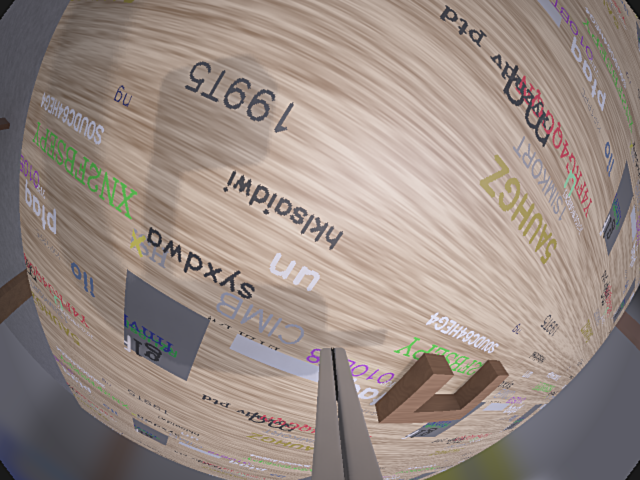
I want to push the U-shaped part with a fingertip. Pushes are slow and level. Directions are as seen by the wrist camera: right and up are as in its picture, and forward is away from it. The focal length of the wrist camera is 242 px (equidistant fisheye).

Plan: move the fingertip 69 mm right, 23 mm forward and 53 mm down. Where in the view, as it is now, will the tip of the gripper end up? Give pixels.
(429, 394)

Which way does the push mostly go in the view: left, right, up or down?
right

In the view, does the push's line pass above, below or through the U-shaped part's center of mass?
Through it

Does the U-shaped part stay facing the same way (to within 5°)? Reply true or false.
true
